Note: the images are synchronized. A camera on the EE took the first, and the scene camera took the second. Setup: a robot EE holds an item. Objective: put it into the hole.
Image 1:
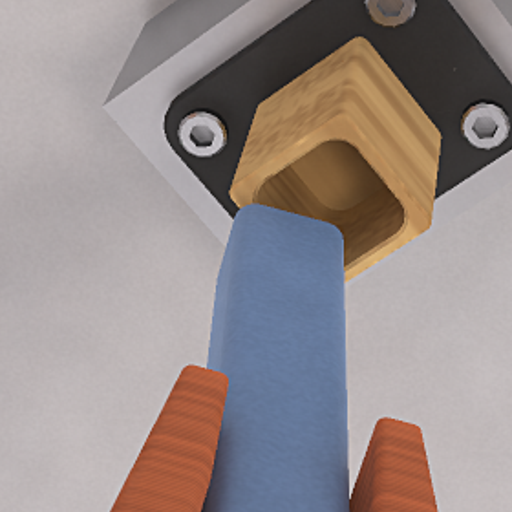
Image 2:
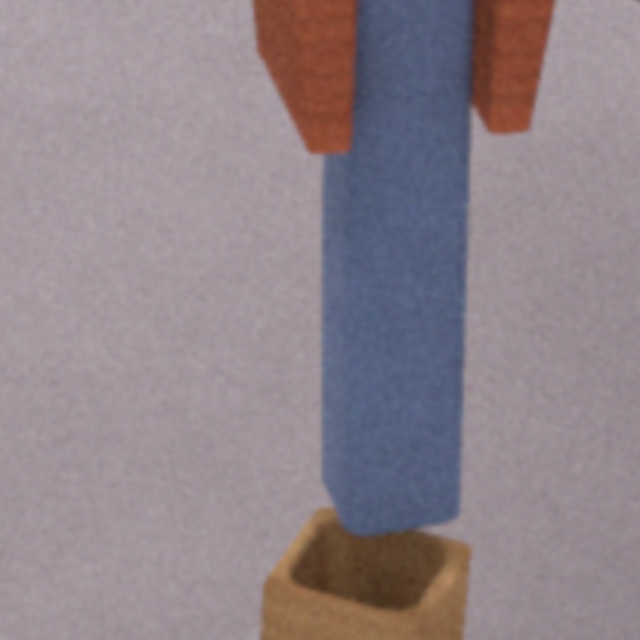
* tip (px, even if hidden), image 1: [279, 259]
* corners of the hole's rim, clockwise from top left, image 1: [245, 195], [340, 131], [415, 222], [320, 283]
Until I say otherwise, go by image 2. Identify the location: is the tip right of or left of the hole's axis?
right
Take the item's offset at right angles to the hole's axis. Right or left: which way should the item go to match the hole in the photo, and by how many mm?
Left, 1.8 mm
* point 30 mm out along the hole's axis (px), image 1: [304, 329]
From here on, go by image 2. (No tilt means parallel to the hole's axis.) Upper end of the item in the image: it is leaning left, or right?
left
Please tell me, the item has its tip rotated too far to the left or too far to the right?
Too far to the right.
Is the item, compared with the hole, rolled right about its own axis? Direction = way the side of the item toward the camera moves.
yes
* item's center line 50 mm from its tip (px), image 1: [269, 469]
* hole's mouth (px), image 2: [368, 563]
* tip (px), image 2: [390, 498]
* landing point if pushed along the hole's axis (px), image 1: [283, 245]
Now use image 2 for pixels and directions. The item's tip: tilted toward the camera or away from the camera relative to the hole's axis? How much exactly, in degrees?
away, 6°
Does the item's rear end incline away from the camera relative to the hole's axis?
no
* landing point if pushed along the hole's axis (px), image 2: [387, 527]
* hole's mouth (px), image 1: [330, 209]
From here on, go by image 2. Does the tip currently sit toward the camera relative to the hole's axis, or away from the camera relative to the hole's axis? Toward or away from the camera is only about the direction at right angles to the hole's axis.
away
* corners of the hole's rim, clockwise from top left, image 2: [329, 514], [454, 546], [409, 614], [281, 579]
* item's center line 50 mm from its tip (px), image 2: [396, 120]
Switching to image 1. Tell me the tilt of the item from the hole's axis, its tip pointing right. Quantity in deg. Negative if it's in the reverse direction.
-5
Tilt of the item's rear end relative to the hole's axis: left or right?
right
